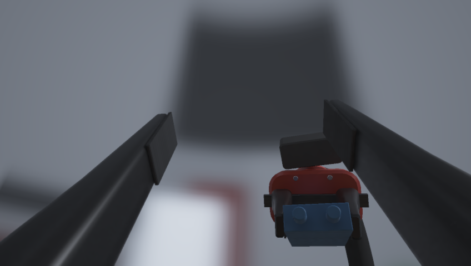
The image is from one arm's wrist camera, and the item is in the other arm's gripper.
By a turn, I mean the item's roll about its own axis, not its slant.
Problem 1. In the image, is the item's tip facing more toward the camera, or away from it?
Toward

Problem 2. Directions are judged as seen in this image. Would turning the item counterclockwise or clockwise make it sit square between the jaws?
Clockwise

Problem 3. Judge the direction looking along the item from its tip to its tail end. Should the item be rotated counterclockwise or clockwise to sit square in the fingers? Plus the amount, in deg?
2.5° clockwise

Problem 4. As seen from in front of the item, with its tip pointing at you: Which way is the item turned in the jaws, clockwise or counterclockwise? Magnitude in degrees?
2.5° counterclockwise
